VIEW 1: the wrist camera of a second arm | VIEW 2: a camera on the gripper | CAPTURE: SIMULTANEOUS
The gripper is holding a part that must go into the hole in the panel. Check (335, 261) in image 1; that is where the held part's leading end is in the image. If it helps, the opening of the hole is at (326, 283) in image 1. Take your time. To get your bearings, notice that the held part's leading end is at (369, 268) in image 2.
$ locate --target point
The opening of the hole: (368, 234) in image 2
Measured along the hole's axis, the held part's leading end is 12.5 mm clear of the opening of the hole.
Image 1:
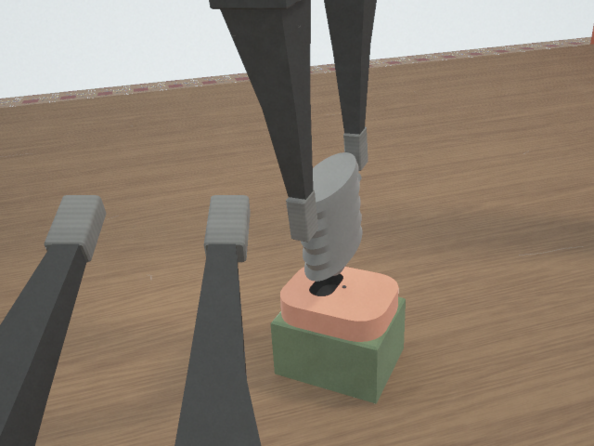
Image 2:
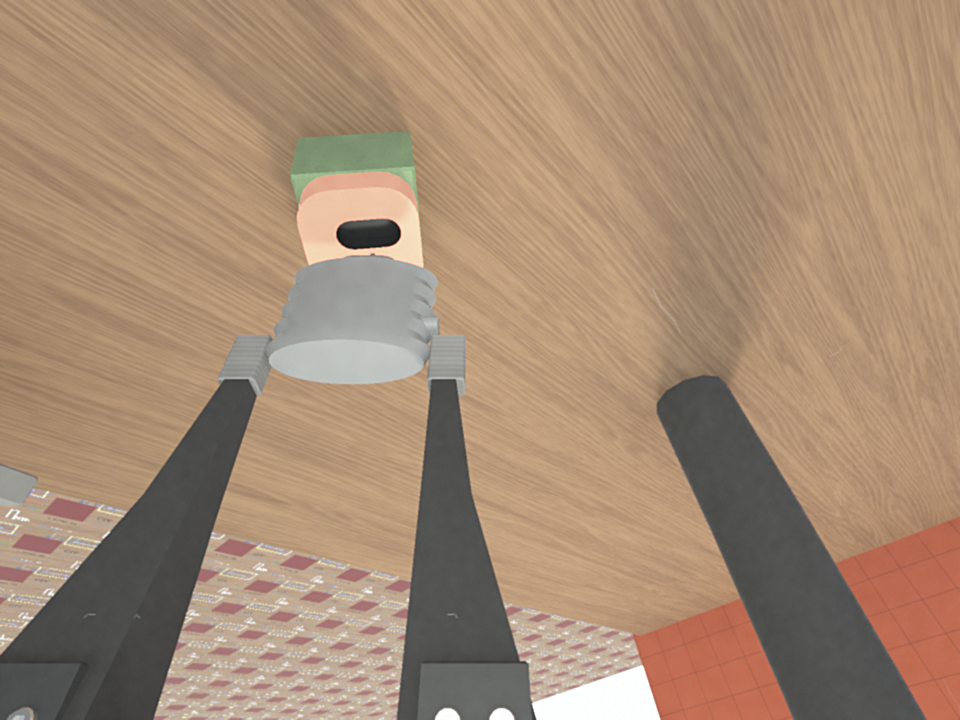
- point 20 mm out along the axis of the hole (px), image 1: (325, 244)
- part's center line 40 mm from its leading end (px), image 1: (328, 181)
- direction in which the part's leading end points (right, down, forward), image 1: [0.11, 0.83, 0.54]
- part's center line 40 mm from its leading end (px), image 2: (348, 356)
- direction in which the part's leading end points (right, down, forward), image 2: [0.00, -0.73, 0.69]
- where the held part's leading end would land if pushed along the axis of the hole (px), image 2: (369, 246)
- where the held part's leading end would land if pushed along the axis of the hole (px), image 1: (336, 286)
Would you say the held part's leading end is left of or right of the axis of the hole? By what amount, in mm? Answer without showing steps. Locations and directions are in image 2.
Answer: right, 0.2 mm
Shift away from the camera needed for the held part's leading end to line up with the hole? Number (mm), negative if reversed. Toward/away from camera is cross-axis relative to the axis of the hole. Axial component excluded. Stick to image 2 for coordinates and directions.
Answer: -4.9
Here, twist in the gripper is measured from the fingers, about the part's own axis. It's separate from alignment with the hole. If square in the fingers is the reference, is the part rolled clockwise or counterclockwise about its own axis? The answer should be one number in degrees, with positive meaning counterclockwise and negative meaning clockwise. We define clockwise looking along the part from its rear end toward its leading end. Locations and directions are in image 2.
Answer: 0
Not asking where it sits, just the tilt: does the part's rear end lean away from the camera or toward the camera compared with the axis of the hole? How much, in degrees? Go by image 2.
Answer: away, 1°
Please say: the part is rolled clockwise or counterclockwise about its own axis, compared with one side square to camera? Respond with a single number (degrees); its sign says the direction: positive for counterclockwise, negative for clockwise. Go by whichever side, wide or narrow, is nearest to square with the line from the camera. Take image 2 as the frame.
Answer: 19
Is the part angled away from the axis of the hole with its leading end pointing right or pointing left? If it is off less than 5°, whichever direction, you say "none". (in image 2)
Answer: right
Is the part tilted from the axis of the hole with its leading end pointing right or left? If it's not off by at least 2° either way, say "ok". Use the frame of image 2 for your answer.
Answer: right
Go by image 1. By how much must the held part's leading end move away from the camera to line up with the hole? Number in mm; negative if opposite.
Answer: 2.5
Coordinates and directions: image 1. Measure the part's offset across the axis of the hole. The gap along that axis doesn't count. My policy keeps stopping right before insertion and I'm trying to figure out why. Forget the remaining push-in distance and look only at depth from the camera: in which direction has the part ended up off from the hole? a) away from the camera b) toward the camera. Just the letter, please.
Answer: b
